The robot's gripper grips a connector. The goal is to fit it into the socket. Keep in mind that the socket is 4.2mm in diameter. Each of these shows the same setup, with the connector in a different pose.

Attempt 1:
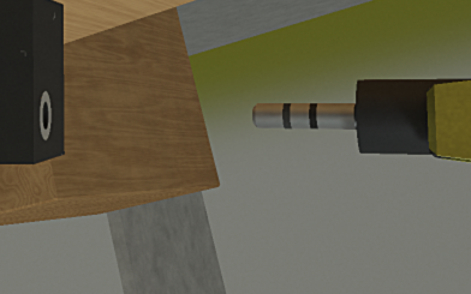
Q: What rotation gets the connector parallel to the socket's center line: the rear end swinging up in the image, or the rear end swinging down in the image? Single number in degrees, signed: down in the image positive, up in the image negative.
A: 0
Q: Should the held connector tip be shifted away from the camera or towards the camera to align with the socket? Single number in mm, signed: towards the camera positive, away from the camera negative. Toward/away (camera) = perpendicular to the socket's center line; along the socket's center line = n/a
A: 0.2
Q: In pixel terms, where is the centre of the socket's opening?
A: [45, 115]
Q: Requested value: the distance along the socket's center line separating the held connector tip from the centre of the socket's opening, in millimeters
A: 29.9

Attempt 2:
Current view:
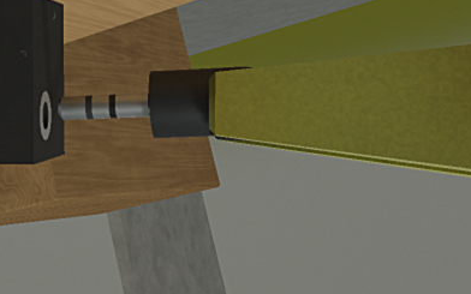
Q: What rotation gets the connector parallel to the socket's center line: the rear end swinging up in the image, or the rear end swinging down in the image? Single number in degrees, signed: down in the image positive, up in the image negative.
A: 3
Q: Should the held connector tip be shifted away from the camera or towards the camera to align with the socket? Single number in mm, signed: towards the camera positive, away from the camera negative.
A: 3.6
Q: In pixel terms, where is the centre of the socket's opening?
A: [45, 115]
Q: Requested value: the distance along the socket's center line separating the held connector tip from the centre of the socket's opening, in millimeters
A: 1.4

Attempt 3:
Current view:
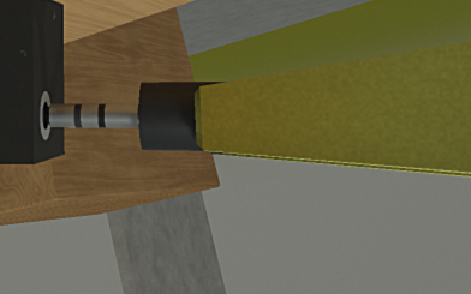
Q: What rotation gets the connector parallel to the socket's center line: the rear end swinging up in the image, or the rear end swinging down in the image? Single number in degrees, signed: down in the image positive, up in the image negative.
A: 0
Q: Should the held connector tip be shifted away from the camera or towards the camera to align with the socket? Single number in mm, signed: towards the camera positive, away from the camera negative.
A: 1.1
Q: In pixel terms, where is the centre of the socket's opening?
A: [45, 115]
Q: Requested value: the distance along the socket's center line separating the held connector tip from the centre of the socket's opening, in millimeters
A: 0.2

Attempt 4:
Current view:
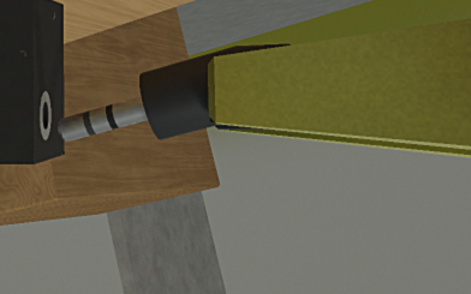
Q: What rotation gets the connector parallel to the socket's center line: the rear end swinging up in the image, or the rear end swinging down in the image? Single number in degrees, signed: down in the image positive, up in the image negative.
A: 15
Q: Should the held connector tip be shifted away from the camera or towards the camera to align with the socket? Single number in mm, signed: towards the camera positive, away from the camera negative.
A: -0.1
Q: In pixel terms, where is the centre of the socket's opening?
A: [45, 115]
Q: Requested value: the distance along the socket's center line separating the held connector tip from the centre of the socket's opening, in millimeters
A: 2.4

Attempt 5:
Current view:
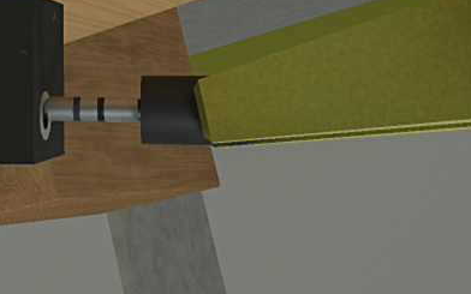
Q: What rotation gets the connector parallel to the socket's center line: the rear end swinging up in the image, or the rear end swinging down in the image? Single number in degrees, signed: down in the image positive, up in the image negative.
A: 0
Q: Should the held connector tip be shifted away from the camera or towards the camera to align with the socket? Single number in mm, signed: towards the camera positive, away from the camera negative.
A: -0.8
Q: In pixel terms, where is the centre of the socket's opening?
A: [45, 115]
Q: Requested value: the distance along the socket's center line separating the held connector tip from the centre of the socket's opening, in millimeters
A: 0.3

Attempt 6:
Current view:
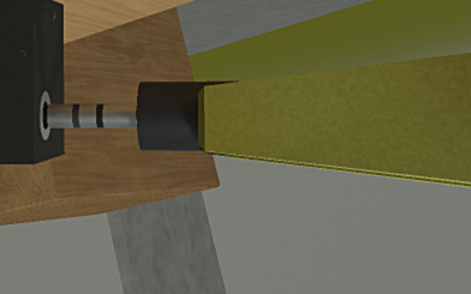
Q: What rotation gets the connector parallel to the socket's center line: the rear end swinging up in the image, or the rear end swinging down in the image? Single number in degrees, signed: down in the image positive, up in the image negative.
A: 0
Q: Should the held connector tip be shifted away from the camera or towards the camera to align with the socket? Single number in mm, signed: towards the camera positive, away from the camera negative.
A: 0.0
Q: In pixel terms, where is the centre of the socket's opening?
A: [45, 115]
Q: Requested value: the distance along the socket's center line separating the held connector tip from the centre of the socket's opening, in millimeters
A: 0.1

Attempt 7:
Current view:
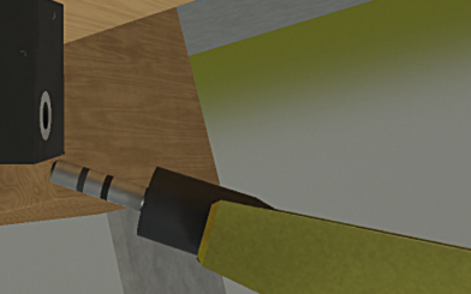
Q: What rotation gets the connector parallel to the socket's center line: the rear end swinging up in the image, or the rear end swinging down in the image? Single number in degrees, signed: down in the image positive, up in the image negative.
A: -17
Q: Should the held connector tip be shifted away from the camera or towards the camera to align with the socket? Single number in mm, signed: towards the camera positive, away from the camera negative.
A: -4.2
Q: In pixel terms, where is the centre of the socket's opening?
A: [45, 115]
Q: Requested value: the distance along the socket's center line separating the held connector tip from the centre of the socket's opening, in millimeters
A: 2.0

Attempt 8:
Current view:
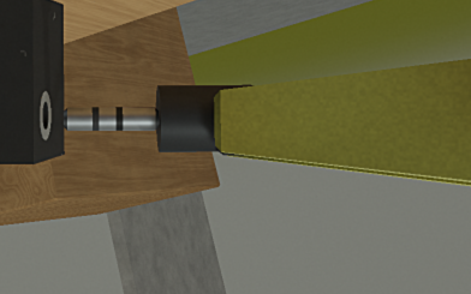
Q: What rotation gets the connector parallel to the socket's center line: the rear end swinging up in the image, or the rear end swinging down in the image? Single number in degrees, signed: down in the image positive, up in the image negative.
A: 0
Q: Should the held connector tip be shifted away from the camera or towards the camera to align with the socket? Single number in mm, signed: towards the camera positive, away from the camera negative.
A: 2.7
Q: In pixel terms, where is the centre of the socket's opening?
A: [45, 115]
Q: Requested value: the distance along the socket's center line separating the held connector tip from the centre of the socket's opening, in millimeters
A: 2.2
